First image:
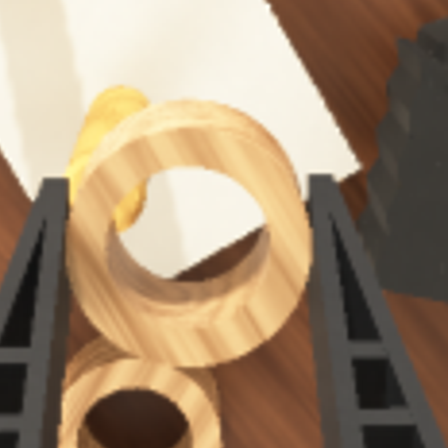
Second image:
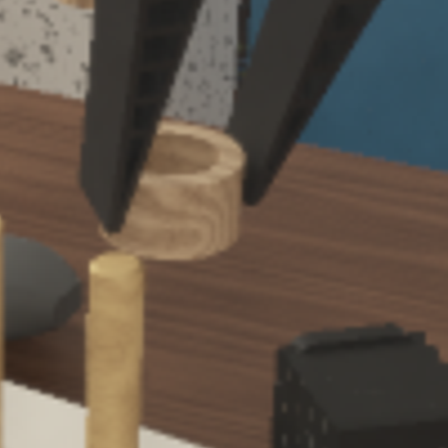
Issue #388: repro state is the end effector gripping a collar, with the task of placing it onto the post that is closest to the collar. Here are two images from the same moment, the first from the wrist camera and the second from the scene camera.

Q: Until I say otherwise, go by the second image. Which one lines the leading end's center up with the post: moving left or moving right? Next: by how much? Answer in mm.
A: left, 10 mm
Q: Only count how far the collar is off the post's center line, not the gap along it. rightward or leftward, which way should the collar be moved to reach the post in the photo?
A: leftward
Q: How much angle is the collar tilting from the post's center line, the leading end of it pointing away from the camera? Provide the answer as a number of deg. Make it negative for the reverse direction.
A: 2.3
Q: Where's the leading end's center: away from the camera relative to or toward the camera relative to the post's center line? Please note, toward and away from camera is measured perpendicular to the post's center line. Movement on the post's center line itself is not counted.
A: away
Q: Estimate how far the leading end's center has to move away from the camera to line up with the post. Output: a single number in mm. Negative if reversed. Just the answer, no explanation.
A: -5
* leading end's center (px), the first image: (189, 208)
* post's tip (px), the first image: (102, 195)
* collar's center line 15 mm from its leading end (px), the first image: (188, 245)
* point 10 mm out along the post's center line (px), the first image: (98, 215)
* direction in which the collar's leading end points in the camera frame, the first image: [-0.01, -0.11, 0.99]
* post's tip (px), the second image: (117, 262)
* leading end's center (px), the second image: (169, 227)
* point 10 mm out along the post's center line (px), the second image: (118, 216)
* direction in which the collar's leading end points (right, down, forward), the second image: [-0.02, 0.82, 0.58]
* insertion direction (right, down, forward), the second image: [-0.02, 0.84, 0.54]
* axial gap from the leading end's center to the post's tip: 6 mm
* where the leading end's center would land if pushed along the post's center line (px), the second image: (168, 253)
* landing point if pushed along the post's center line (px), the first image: (189, 198)
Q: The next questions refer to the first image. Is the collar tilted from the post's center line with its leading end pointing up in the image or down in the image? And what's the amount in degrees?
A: up, 2.2°
